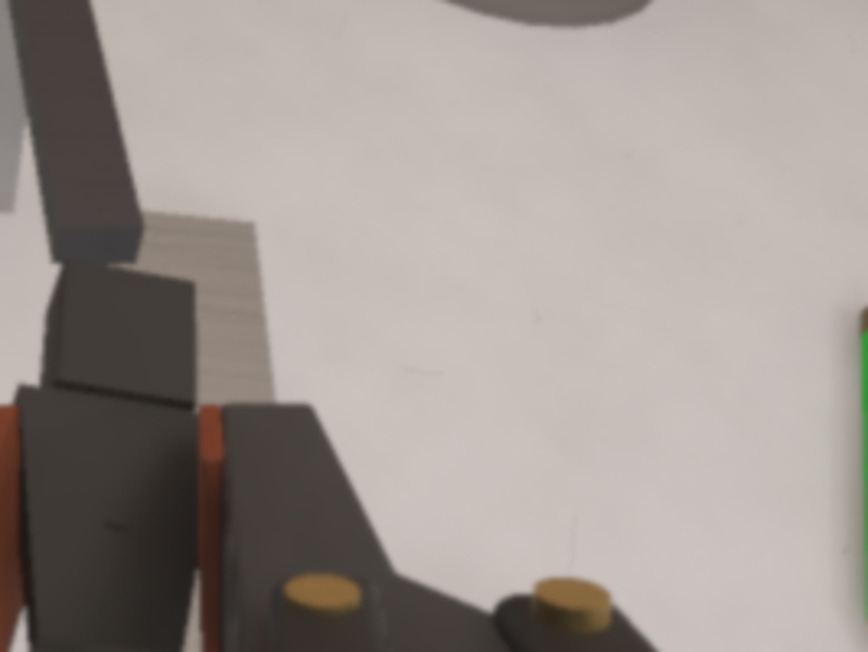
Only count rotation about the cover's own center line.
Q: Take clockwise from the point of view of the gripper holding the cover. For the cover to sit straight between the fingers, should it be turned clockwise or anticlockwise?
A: Anticlockwise
